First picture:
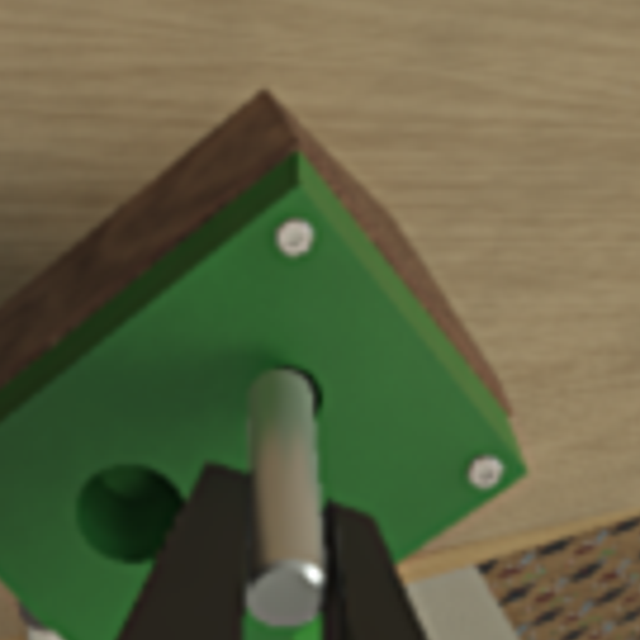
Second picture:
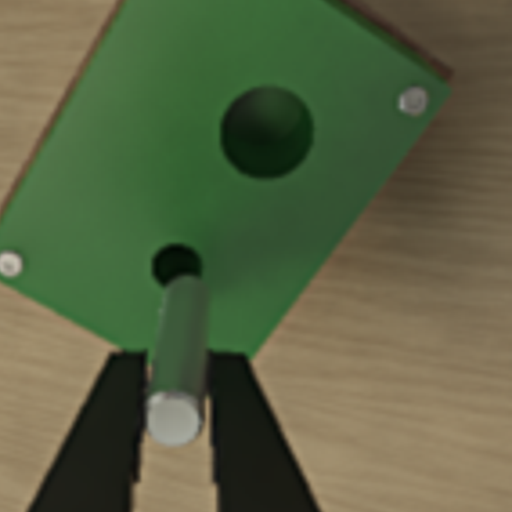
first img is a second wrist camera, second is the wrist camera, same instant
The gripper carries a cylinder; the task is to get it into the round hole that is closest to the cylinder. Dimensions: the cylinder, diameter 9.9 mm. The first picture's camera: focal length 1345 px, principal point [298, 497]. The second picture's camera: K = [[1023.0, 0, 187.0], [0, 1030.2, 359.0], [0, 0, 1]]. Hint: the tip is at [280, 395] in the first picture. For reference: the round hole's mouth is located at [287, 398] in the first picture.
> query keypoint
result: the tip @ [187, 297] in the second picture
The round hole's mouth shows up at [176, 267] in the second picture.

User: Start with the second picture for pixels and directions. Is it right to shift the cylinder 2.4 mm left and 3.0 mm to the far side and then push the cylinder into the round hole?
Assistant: No. That move goes the wrong way. Tilt the cylinder's back end 2 deg right and 4 deg to the far side, pivoting on its tip. Move the cylinder 2.4 mm left and 3.0 mm to the near side. Then push it straight in.
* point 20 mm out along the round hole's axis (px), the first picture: [288, 449]
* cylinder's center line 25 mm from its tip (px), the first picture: [282, 476]
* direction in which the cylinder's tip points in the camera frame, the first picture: [-0.02, -0.51, 0.86]
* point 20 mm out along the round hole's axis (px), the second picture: [175, 309]
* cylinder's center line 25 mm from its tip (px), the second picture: [182, 347]
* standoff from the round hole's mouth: 8.2 mm
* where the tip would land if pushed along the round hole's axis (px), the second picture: [188, 281]
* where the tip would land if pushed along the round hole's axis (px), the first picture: [280, 376]
